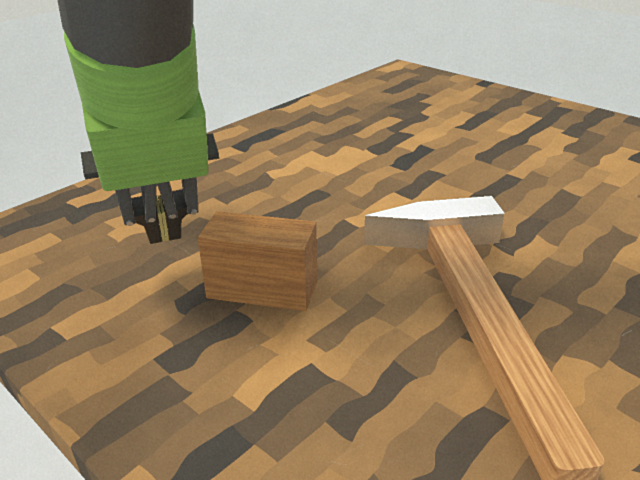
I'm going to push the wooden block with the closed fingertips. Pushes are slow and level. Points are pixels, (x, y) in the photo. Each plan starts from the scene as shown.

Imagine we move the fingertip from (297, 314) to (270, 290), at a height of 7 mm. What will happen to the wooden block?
It slides, and turns counterclockwise by about 20° (seen from above).

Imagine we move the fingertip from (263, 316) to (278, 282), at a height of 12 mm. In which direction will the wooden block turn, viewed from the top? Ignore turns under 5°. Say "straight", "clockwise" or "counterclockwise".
counterclockwise

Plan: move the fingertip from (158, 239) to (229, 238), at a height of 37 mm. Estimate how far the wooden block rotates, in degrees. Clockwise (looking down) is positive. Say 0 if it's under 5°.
15

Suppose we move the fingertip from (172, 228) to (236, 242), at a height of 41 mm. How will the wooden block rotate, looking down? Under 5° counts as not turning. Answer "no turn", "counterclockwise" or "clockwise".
no turn

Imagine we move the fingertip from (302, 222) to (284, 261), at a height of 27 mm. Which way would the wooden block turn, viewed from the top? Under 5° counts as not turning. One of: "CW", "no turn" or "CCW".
CW

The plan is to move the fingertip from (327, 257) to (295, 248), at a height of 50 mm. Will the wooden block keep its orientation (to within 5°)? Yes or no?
Yes
